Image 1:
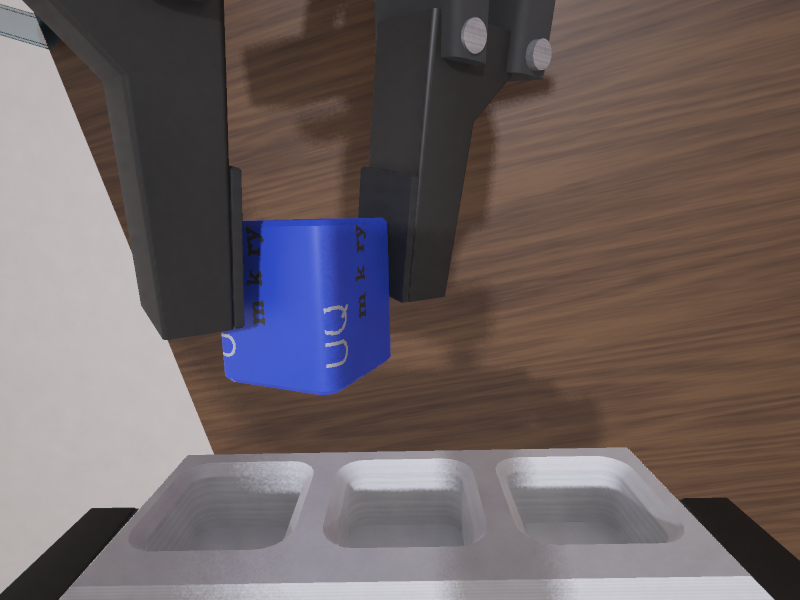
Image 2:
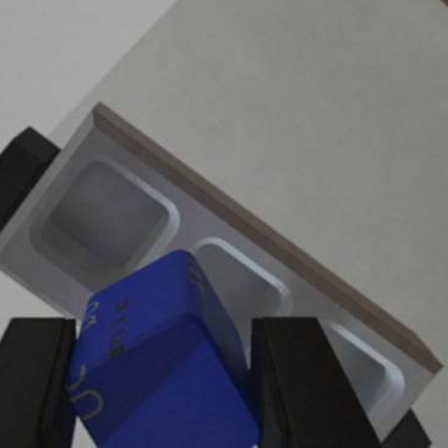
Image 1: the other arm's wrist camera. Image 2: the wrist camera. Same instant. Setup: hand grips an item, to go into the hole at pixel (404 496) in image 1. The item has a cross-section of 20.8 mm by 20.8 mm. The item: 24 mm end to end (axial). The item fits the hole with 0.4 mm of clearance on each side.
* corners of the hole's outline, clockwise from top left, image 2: (208,240), (290,300), (228,378), (146,320)
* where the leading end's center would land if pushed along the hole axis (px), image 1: (319,497)
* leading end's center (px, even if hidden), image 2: (163,322)
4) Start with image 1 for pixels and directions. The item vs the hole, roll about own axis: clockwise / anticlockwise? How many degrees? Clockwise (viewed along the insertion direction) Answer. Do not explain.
clockwise, 23.7°
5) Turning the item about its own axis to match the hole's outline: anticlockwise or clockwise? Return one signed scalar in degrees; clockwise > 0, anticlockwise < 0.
-23.7
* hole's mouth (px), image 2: (218,310)
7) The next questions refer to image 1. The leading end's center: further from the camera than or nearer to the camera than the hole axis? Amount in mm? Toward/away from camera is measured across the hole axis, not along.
further, 1.7 mm
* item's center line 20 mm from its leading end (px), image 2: (164,393)
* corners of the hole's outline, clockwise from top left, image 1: (348,465), (460,463), (477,537), (332,539)
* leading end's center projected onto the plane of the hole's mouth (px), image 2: (163,269)
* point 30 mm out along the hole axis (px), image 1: (401,325)
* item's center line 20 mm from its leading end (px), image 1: (305,245)
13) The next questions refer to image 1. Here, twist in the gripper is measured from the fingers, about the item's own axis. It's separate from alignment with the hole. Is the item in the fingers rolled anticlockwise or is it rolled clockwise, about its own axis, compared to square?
anticlockwise
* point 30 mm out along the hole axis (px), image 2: (236,397)
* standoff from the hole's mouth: 23.1 mm
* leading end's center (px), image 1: (312,368)
